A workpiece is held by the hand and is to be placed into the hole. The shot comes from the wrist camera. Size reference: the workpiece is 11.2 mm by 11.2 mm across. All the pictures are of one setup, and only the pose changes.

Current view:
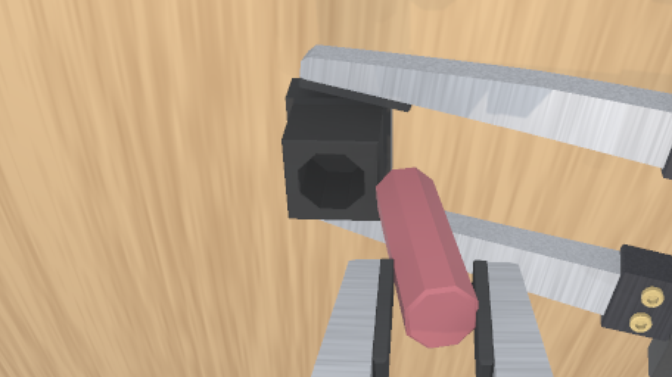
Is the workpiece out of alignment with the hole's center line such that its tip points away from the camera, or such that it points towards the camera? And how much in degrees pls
Away, 8 deg
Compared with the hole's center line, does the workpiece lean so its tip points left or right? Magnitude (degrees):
Left, 9 deg
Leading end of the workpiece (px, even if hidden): (404, 192)
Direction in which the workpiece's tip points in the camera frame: [-0.15, -0.44, 0.88]

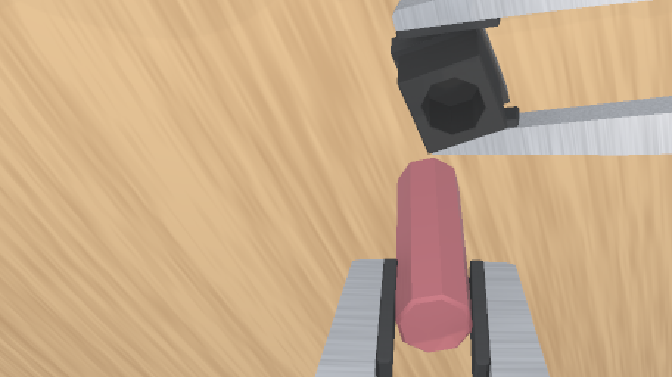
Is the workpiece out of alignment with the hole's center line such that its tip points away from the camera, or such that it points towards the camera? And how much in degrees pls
Away, 1 deg
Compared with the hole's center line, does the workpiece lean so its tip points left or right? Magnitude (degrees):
Left, 1 deg
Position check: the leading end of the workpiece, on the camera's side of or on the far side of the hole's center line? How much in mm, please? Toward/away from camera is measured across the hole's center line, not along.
Far side, 4.3 mm
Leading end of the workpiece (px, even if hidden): (428, 182)
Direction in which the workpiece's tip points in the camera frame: [-0.02, -0.52, 0.86]

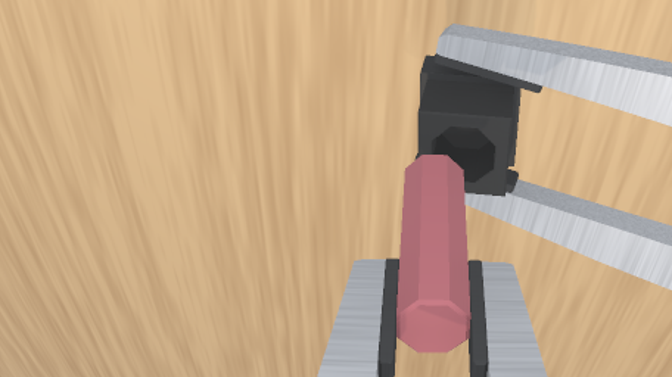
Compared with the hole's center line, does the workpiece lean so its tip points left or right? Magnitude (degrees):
Left, 7 deg
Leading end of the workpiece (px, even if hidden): (433, 177)
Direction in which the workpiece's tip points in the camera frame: [0.02, -0.55, 0.84]

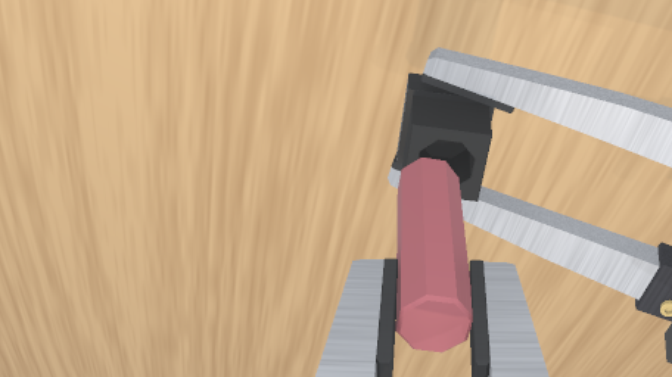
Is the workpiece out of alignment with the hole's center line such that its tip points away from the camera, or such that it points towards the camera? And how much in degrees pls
Away, 2 deg
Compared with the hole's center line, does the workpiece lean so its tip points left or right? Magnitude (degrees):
Left, 2 deg
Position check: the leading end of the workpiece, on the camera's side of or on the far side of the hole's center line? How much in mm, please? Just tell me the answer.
Camera's side, 14.4 mm
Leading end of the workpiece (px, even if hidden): (428, 182)
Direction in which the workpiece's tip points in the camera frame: [-0.02, -0.52, 0.86]

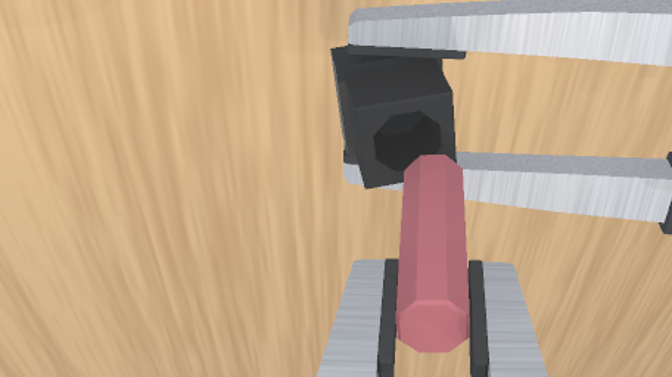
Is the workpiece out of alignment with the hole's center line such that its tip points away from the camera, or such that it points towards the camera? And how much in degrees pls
Away, 6 deg
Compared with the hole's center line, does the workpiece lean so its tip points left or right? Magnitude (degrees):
Right, 12 deg
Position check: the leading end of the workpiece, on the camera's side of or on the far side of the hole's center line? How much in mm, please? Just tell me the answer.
Far side, 7.3 mm
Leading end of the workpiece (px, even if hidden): (433, 177)
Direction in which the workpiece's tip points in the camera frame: [0.02, -0.55, 0.84]

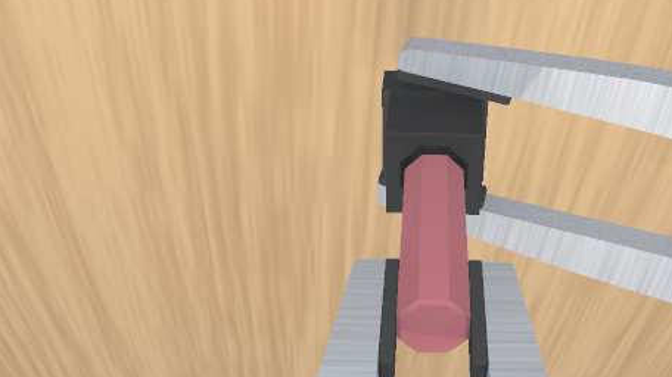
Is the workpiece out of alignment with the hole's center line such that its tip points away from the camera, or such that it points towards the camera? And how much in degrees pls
0 deg
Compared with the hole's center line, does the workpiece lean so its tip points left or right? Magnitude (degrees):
0 deg
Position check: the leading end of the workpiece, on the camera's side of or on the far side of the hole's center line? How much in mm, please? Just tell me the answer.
0.0 mm
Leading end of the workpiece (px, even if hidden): (433, 177)
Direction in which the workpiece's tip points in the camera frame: [0.02, -0.55, 0.84]

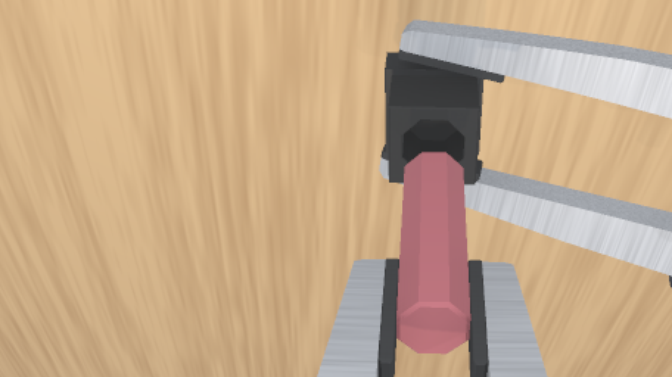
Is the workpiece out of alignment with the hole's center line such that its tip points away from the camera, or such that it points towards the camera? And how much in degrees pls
Towards, 1 deg
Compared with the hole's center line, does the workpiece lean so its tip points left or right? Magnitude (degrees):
0 deg
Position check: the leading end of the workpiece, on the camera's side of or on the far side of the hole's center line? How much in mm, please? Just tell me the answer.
Camera's side, 2.4 mm
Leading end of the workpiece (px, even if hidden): (433, 175)
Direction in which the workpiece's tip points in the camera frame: [0.01, -0.57, 0.82]

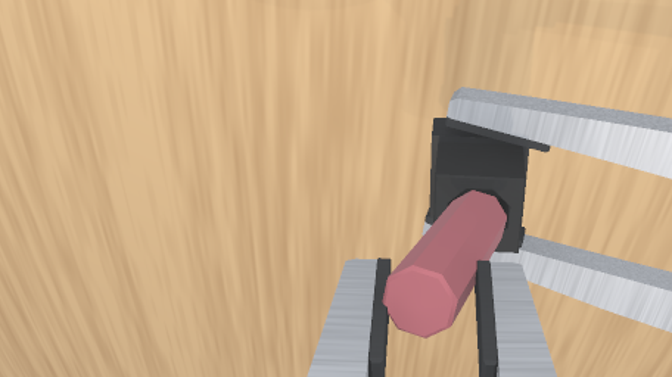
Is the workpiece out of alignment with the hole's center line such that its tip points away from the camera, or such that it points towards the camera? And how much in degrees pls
Away, 15 deg
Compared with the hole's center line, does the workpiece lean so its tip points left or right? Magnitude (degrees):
Right, 12 deg
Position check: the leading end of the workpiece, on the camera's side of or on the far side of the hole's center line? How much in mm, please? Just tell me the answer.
Camera's side, 5.6 mm
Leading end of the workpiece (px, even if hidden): (477, 218)
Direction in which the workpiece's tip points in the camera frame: [0.28, -0.26, 0.93]
